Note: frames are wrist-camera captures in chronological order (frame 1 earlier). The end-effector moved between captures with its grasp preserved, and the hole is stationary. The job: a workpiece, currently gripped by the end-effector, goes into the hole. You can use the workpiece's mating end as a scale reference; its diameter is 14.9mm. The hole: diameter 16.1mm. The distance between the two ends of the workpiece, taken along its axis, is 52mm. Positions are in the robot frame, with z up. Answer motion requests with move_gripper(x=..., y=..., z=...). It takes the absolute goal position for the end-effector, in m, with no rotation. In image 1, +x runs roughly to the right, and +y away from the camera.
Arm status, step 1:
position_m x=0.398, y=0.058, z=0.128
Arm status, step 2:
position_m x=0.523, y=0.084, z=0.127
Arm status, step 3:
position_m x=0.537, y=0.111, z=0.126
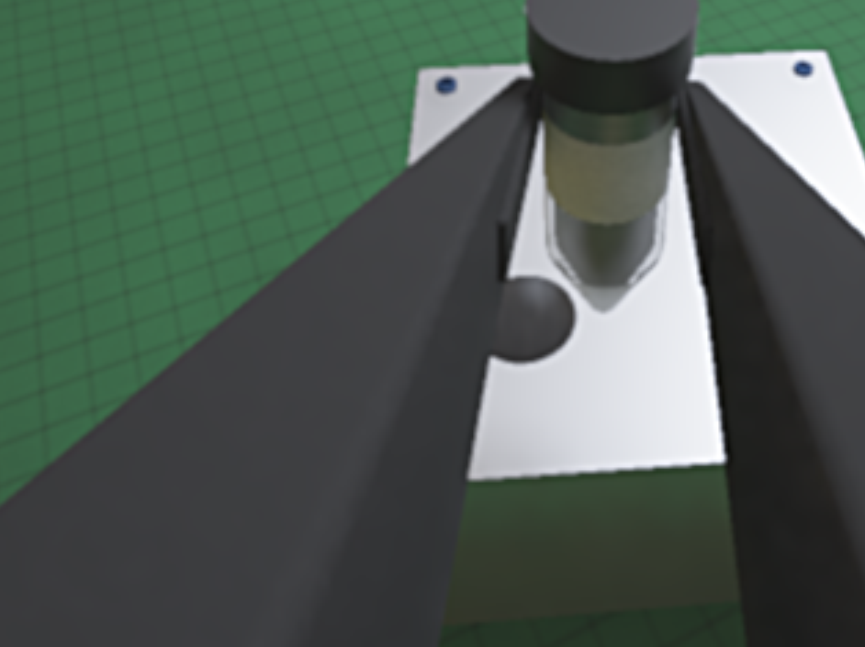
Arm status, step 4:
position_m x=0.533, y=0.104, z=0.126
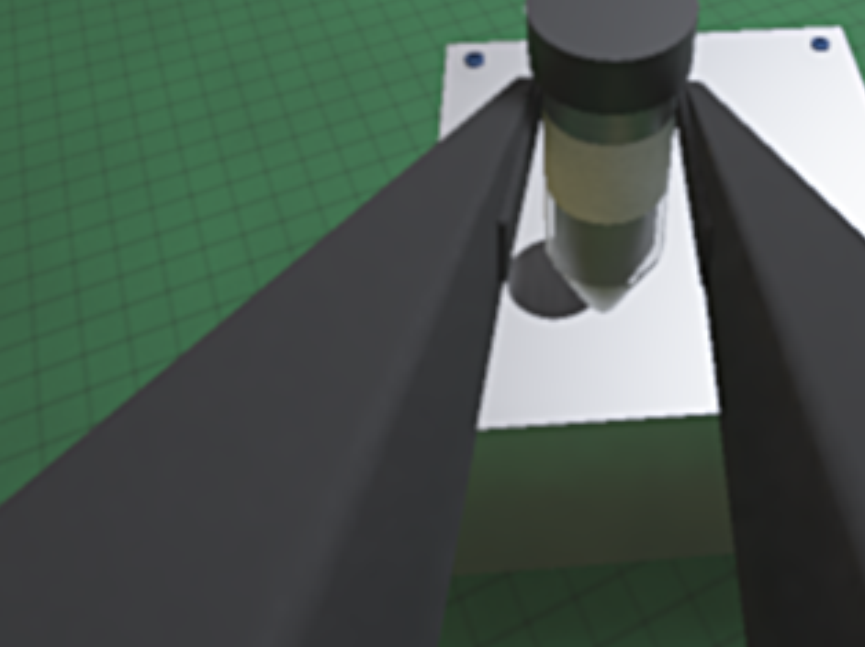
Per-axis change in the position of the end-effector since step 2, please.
x=0.010, y=0.020, z=-0.001
